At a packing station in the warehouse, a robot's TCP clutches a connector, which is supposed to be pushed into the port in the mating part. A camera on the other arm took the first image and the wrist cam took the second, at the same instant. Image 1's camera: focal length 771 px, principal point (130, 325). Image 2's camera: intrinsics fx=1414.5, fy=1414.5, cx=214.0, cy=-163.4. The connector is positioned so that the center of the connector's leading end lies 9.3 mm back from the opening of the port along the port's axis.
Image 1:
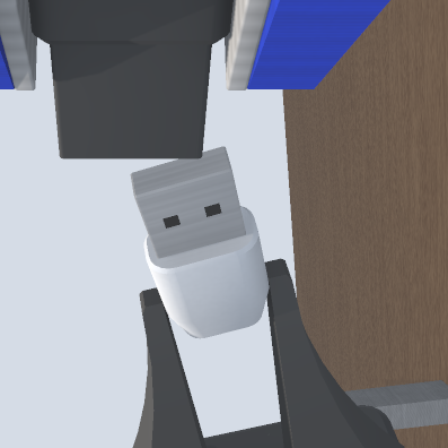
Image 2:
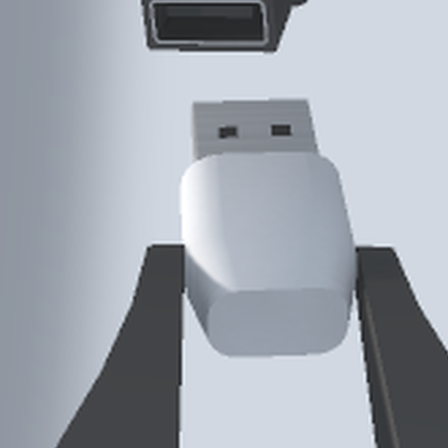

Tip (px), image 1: (179, 170)
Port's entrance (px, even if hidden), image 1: (130, 137)
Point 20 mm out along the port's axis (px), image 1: (130, 269)
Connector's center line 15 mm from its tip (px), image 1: (203, 250)
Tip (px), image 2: (249, 117)
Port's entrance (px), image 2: (208, 22)
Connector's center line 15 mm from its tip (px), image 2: (262, 209)
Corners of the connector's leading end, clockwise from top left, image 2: (191, 100), (308, 97), (306, 133), (191, 137)
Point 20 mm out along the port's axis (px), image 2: (163, 118)
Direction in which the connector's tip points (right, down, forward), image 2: [-0.06, -0.40, 0.92]
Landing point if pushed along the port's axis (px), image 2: (266, 72)
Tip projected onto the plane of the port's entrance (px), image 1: (183, 103)
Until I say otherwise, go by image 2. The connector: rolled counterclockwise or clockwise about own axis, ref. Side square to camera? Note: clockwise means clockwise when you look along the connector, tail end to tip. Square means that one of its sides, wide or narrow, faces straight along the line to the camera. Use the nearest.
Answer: Clockwise
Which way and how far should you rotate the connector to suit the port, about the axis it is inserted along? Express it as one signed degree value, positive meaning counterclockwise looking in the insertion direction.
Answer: +6°
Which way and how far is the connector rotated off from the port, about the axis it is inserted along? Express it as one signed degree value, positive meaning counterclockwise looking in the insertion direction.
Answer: -6°
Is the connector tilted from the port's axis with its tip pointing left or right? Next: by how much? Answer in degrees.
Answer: 16° left
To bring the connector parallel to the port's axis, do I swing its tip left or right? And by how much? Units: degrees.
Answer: 16° right
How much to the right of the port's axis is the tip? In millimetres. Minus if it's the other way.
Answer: 8
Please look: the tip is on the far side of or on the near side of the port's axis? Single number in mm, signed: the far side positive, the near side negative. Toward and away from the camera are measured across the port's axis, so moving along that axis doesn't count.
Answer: 3
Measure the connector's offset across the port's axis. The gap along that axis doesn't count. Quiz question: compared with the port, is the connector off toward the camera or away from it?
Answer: Away from it
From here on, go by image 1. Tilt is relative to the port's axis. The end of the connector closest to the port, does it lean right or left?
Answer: It leans left.
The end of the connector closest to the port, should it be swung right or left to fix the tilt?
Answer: It should be swung right.
